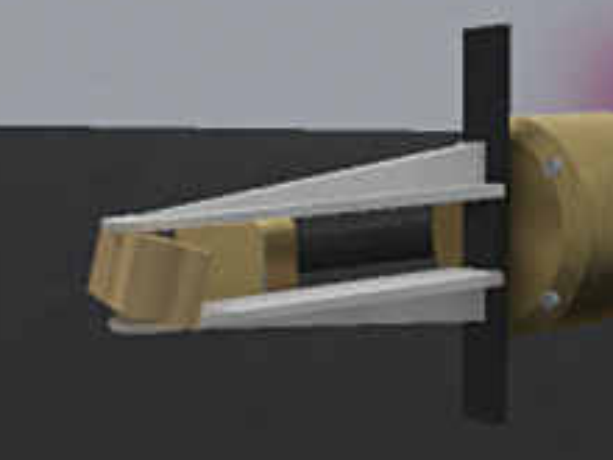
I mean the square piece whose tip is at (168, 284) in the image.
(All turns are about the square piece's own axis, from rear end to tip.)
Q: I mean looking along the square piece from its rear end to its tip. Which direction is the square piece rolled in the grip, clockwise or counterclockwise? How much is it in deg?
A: counterclockwise, 17 degrees

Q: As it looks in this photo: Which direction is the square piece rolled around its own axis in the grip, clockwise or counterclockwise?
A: clockwise
